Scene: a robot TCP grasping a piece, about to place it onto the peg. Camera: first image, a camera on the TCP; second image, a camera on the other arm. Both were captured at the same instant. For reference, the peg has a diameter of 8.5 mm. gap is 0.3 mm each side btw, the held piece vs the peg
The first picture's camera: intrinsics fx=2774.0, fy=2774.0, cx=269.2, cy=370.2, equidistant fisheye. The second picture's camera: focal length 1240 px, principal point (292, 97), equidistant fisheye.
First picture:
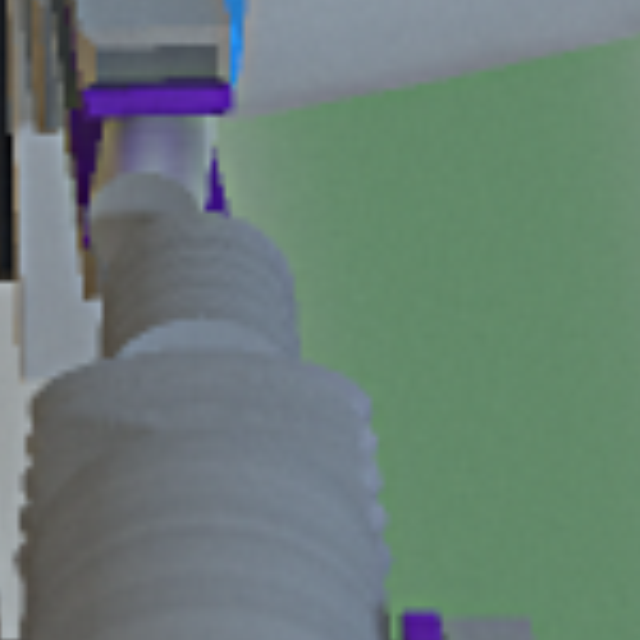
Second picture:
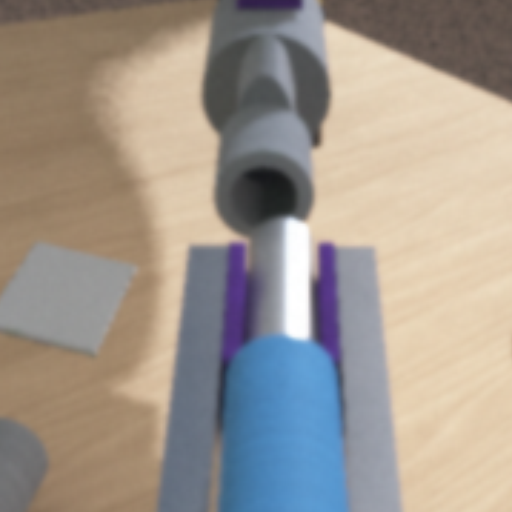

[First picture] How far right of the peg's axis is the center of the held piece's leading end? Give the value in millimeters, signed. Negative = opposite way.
4.5
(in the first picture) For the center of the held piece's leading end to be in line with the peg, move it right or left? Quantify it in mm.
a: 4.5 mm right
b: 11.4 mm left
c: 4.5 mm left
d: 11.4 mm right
c
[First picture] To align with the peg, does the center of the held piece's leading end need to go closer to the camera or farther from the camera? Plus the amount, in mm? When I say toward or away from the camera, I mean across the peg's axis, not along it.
1.8 mm closer
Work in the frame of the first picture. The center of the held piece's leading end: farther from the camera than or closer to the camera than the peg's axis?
Farther
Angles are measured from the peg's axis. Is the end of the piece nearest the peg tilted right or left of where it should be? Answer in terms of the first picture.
left
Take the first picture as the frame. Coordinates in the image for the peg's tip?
(144, 225)
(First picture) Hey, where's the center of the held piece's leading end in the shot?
(198, 296)
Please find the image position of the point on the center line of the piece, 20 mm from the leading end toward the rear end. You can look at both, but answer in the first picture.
(201, 436)
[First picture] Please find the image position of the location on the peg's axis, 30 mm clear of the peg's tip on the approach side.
(114, 430)
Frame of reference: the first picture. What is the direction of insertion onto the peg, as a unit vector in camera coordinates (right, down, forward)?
[0.02, -0.47, 0.88]
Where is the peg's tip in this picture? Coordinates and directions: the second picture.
(280, 247)
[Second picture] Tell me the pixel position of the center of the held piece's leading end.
(263, 197)
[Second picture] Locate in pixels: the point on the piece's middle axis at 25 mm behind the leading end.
(265, 125)
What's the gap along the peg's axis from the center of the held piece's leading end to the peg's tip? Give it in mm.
6.6 mm
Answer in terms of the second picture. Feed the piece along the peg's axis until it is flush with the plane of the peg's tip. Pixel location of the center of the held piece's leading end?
(263, 218)
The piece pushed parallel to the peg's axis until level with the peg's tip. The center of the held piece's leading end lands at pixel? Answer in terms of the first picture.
(203, 255)
